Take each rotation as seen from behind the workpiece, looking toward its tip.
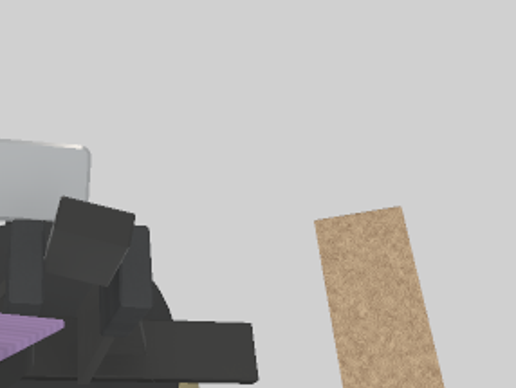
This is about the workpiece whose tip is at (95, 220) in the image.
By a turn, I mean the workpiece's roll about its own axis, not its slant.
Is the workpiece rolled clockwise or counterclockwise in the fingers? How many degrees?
12.1° counterclockwise

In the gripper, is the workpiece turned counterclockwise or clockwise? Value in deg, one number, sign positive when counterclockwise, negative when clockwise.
12.1
